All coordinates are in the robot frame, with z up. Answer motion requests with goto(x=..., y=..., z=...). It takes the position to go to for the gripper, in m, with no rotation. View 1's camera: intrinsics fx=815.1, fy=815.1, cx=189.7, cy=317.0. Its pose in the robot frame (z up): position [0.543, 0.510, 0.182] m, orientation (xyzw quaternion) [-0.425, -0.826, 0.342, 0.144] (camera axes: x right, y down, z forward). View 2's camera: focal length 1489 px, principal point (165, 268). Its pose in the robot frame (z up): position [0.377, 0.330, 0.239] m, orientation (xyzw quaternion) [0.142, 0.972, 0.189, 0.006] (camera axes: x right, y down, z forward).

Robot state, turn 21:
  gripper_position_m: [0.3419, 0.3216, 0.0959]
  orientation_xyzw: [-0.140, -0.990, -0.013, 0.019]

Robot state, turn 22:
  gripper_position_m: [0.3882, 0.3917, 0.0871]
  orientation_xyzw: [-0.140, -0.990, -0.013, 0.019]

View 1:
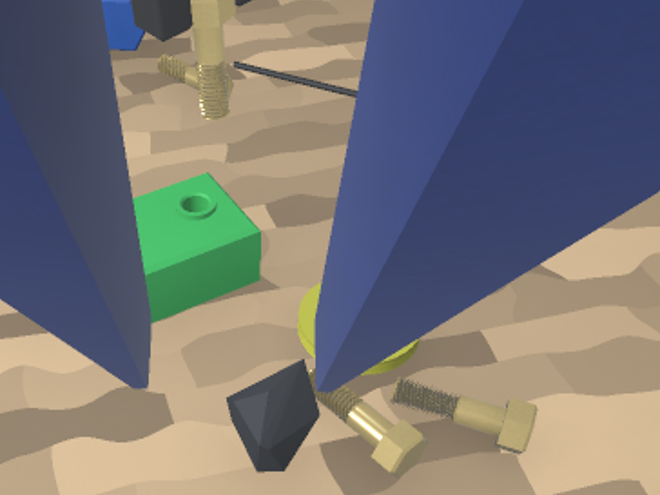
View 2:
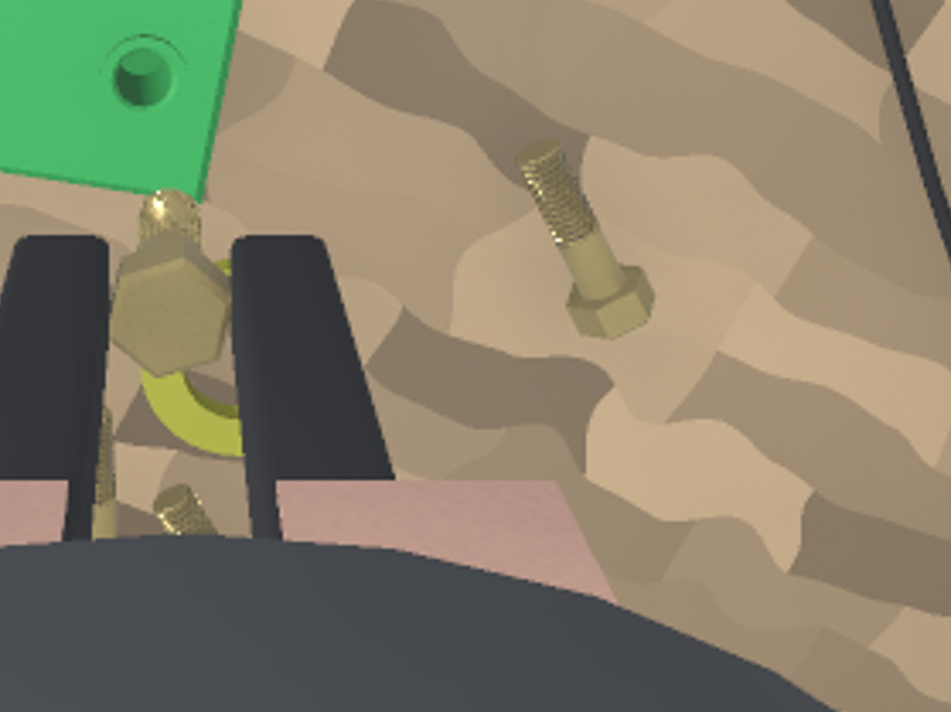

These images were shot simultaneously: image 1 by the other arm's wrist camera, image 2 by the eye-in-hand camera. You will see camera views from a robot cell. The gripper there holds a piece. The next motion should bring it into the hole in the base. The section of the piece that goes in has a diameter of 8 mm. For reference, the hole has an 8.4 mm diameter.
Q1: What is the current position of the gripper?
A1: [0.3882, 0.3917, 0.0871]

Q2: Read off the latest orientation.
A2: [-0.140, -0.990, -0.013, 0.019]

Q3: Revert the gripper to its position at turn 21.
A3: goto(x=0.3419, y=0.3216, z=0.0959)

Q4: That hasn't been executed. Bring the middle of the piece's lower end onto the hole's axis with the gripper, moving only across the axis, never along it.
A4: goto(x=0.3878, y=0.3826, z=0.0871)
